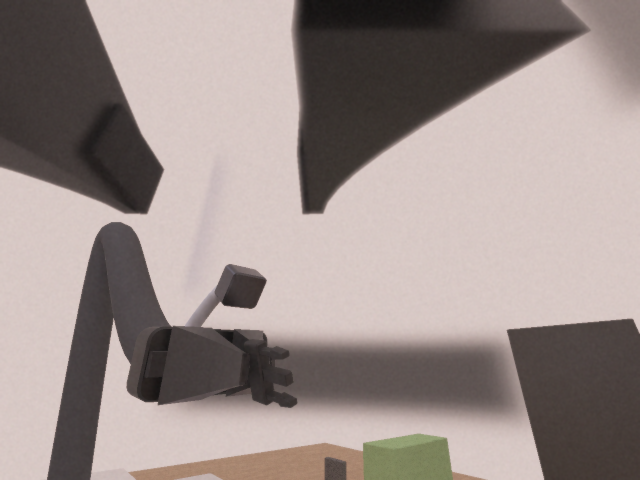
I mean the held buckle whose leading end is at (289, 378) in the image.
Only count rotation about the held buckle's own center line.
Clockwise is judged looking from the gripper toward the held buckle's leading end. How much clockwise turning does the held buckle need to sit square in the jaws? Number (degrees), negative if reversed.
-20
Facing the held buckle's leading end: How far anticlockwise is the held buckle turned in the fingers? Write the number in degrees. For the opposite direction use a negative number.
+20
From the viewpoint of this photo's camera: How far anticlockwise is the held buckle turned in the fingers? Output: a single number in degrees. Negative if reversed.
+20
